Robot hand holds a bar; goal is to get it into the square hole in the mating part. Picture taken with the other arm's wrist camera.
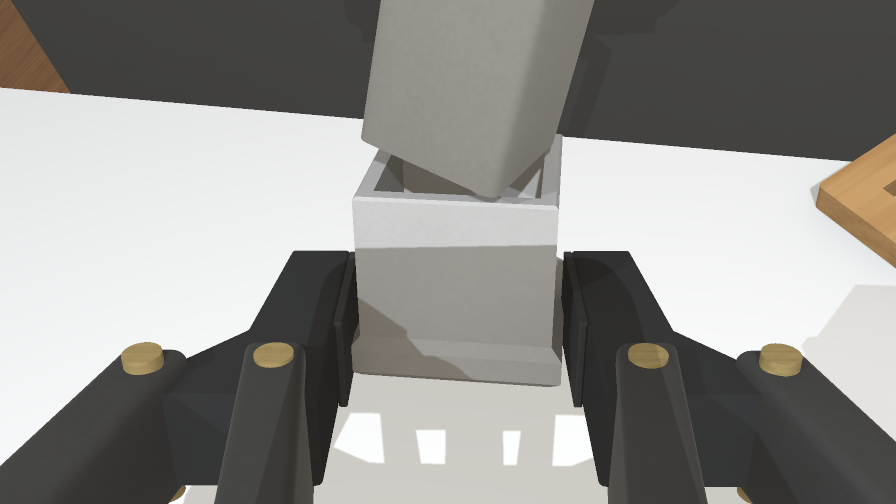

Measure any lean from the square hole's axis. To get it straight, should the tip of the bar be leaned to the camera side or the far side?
Lean it 9° to the camera side.
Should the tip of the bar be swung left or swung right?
It should be swung right.
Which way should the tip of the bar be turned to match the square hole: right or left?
Right
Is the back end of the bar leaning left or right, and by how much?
Right, 11°
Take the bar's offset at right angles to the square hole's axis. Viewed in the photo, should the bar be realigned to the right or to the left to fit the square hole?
Right
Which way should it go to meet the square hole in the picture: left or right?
Right
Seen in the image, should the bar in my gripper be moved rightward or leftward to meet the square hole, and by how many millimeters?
Rightward, 0.7 mm
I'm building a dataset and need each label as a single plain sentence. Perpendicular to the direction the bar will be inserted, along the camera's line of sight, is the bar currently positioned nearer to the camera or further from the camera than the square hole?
It is positioned nearer to the camera.
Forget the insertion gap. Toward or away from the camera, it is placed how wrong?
Too much toward the camera
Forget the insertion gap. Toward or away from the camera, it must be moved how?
Away from the camera
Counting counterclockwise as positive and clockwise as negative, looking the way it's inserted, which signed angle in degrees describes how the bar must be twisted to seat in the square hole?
20°
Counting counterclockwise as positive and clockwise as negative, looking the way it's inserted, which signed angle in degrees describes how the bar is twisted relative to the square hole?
-20°
